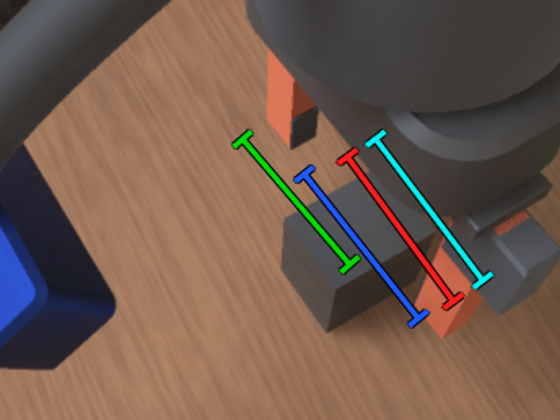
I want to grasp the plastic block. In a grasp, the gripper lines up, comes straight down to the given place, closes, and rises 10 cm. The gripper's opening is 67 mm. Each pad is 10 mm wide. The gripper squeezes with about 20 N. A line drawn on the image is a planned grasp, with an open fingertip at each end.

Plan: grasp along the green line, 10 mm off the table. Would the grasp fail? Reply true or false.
true
